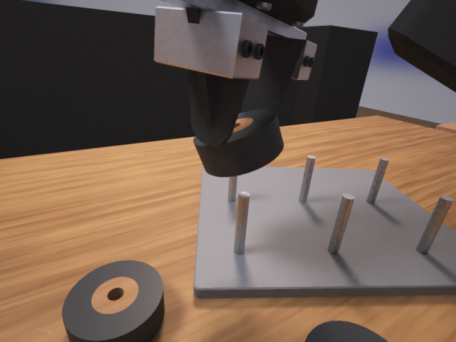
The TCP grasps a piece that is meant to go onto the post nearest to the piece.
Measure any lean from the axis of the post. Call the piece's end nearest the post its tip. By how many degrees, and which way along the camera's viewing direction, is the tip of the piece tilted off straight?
3.5° away from the camera
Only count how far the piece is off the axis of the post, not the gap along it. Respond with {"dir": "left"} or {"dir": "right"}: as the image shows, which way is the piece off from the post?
{"dir": "left"}
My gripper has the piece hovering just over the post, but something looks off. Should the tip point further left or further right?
Further left.
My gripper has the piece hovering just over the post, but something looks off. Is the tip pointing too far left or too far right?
Too far right.
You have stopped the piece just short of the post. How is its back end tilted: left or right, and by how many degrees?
Left, 21.5°
